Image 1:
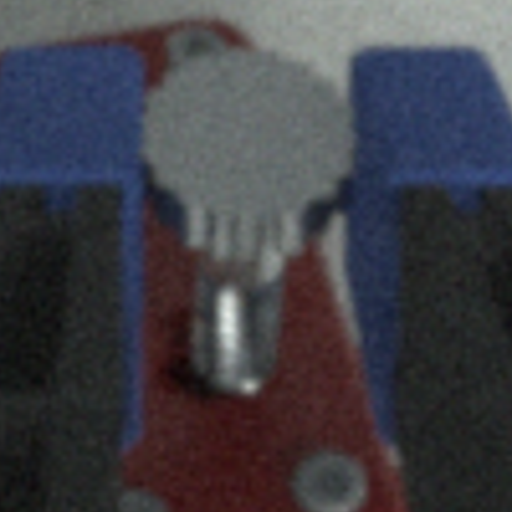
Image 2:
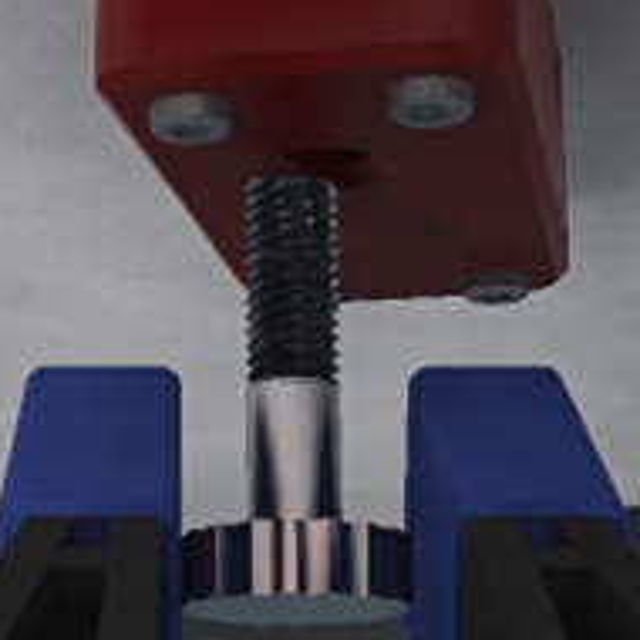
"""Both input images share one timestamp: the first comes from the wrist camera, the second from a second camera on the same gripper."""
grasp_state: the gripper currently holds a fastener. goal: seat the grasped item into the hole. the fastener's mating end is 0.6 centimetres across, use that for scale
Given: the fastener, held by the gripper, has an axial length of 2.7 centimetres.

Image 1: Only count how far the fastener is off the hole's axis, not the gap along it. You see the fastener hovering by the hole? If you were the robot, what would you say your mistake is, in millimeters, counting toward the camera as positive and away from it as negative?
+1.3 mm
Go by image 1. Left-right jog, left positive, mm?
2.4 mm
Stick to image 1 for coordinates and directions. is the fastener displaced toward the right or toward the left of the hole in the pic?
toward the right
